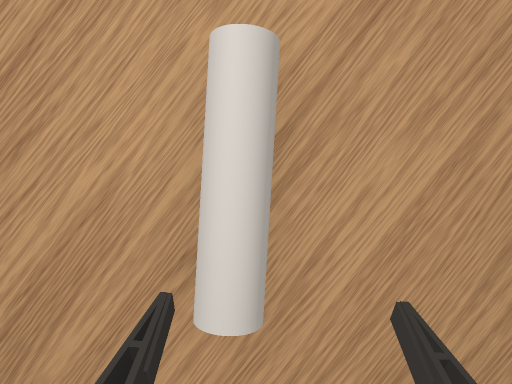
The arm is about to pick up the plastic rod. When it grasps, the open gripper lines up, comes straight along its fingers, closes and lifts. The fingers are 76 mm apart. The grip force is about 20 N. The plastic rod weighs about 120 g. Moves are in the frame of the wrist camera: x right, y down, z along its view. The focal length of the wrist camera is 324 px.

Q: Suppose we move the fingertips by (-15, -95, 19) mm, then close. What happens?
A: The fingers miss it, and close on air.

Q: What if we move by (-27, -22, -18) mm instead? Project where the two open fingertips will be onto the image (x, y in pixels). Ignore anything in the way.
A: (67, 247) and (325, 256)

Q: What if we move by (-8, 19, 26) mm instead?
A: (170, 324) and (347, 331)

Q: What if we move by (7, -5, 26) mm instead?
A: (205, 269) and (383, 276)

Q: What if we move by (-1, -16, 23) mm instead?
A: (186, 244) and (367, 251)

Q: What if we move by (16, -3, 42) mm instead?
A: (230, 266) and (389, 272)

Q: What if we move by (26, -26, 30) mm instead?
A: (249, 219) and (422, 225)

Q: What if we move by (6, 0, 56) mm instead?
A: (212, 265) and (358, 270)

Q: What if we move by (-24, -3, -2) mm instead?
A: (102, 293) and (323, 302)
